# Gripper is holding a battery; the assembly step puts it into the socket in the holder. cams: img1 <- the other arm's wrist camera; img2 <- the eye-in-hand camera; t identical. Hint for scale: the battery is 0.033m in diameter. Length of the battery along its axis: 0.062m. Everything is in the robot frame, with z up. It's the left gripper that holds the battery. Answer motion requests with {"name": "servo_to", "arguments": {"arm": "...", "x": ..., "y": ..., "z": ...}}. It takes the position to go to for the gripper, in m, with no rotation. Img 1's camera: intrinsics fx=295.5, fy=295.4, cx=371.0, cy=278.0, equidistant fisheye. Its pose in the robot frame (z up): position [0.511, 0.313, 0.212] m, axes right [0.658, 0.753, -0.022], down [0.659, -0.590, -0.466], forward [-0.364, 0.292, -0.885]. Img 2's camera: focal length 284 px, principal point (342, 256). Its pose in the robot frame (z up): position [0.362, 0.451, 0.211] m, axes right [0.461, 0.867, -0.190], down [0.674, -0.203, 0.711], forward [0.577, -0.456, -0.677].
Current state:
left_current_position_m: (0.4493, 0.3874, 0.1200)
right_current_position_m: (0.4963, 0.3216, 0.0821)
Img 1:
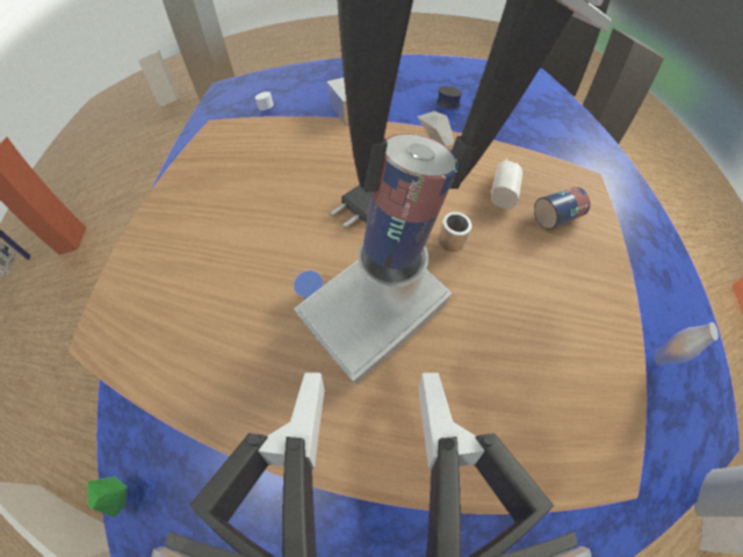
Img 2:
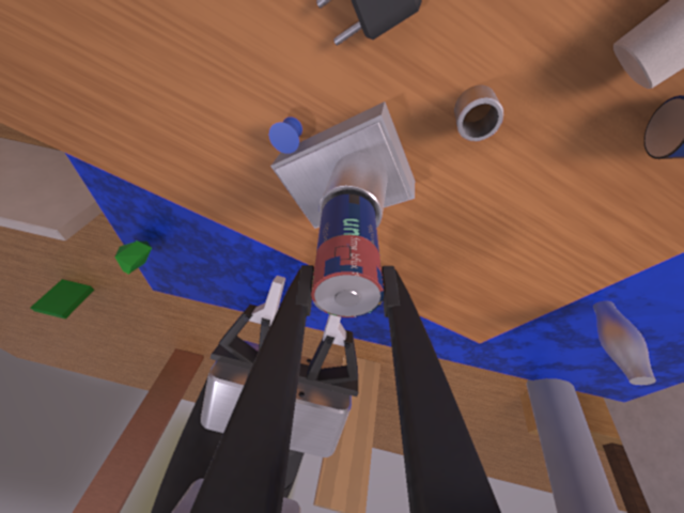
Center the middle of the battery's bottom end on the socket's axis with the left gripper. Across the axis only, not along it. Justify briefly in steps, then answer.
Now at (0.4493, 0.3874, 0.1200)
Move by (0.0021, -0.0012, 0.0000)
x: 0.4493 + 0.0021 = 0.4514
y: 0.3874 - 0.0012 = 0.3862
z: 0.1200 + 0.0000 = 0.1200
So: {"name": "servo_to", "arguments": {"arm": "left", "x": 0.4514, "y": 0.3862, "z": 0.1200}}
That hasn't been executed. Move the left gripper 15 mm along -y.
{"name": "servo_to", "arguments": {"arm": "left", "x": 0.4493, "y": 0.3724, "z": 0.1200}}
